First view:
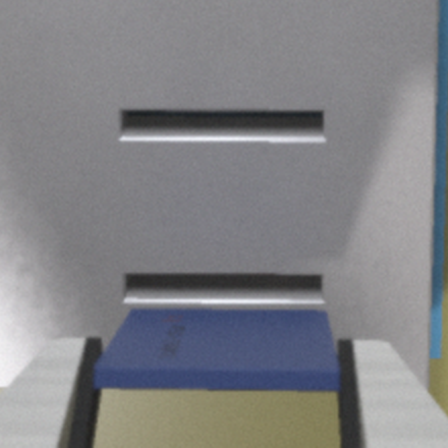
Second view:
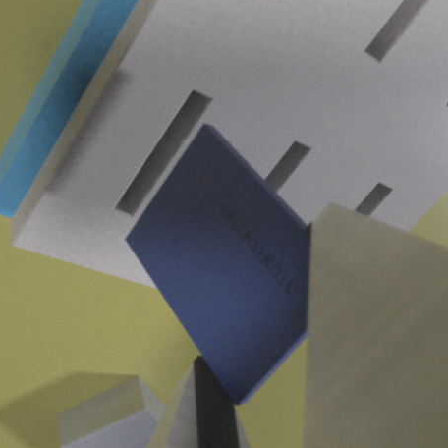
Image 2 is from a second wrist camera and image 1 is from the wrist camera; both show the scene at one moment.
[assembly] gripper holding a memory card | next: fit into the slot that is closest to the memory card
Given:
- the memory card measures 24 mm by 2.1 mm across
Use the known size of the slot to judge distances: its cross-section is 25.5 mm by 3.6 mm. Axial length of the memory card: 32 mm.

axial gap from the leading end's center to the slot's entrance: 6.8 mm
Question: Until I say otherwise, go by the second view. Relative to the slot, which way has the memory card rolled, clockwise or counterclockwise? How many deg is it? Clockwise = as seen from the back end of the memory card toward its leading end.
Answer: 0.0°
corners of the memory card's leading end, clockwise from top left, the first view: (132,307), (326,309), (326,327), (131,325)
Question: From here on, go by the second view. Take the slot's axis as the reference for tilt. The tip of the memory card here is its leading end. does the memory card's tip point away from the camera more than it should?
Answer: no
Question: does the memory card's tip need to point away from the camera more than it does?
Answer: yes
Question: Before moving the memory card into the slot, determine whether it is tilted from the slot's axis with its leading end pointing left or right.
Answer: left
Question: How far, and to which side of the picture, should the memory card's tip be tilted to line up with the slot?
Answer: 14.1° to the right
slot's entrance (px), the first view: (223,288)
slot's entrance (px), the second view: (160,156)
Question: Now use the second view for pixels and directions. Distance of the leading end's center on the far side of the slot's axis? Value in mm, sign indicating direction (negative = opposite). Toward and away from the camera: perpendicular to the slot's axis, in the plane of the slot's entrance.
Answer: 0.6
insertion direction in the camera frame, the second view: [-0.22, -0.55, 0.81]
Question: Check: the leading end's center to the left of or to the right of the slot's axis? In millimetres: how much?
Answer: left, 0.7 mm
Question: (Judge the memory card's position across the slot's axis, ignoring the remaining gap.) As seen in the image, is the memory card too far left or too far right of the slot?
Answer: Too far left
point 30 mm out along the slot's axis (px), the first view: (213,442)
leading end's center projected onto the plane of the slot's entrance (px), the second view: (157,161)
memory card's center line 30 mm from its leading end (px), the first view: (217,374)
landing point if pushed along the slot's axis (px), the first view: (230,288)
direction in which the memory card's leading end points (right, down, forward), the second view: [-0.51, -0.63, 0.59]
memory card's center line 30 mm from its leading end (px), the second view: (285,334)
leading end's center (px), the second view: (166,183)
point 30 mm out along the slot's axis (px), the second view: (210,283)
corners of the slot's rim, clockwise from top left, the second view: (193,90), (210,99), (131,216), (114,209)
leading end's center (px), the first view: (229,317)
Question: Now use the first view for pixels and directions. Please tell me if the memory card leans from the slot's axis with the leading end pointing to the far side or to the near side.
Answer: far side
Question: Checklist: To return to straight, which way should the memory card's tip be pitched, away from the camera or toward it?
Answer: The tip should be pitched 21.4° toward the camera.
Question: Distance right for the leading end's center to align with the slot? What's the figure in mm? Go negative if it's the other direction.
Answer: -0.9
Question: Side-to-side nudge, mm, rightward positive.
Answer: -0.9 mm
